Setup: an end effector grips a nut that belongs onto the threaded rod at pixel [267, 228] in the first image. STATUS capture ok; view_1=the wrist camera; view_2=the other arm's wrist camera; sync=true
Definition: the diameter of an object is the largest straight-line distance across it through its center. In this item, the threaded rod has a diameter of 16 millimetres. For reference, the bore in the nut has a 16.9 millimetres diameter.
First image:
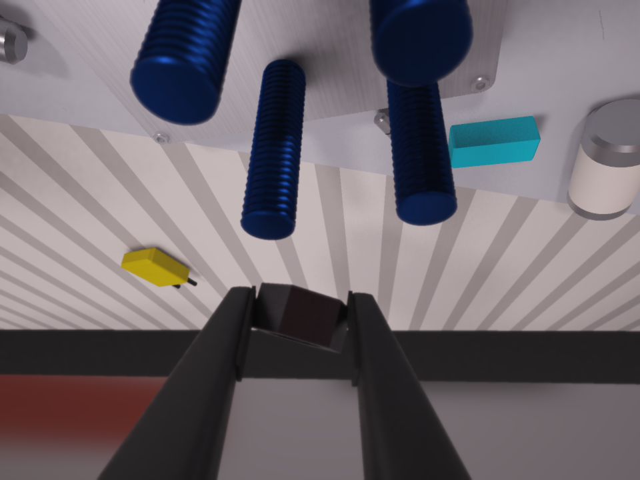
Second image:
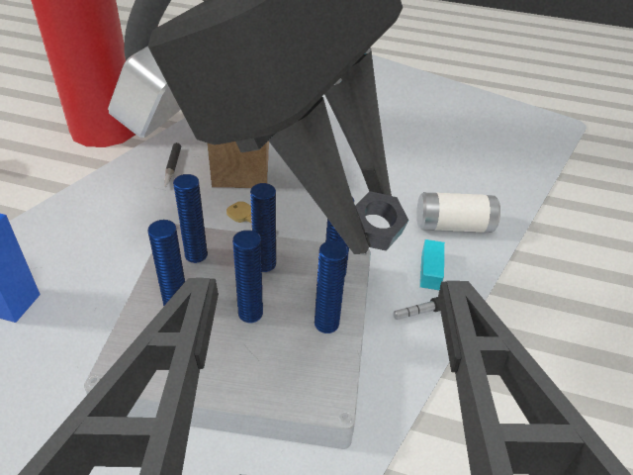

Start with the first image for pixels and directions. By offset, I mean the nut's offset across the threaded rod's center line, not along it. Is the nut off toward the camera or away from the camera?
away from the camera
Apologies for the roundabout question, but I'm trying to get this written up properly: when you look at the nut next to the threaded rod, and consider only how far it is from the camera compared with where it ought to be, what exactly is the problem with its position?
It's too far from the camera
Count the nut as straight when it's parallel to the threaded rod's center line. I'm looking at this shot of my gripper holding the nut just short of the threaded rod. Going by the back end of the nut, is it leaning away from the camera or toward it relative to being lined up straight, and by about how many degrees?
Away from the camera, 13°
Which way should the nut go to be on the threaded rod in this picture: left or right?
left
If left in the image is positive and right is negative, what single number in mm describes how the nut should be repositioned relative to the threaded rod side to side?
+13.3 mm
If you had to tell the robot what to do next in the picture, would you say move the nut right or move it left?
I'd say move it left.
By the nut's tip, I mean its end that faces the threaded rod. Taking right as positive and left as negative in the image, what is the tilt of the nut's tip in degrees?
12°
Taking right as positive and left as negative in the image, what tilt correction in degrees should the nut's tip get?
-12°
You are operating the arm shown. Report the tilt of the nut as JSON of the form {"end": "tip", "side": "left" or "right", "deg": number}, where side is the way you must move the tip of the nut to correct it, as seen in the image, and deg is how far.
{"end": "tip", "side": "left", "deg": 12}
